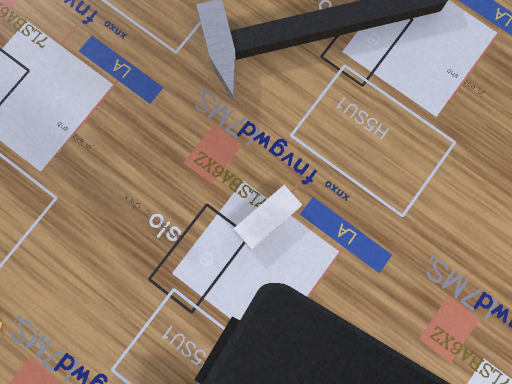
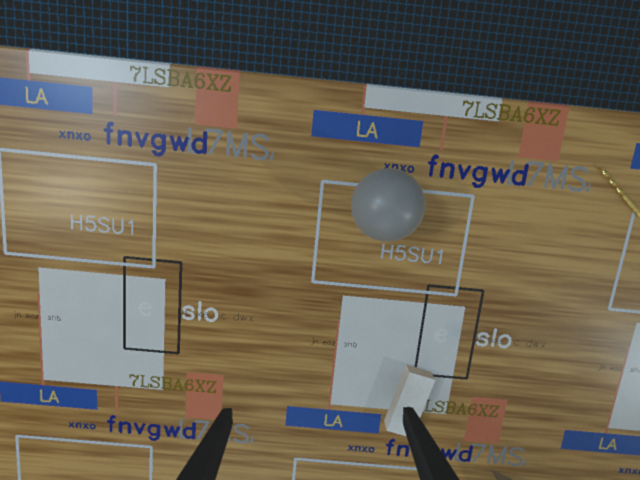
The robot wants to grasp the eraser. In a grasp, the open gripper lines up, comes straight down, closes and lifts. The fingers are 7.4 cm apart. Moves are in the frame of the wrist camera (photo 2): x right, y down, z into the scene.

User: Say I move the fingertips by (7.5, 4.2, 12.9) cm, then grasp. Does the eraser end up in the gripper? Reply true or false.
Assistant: true
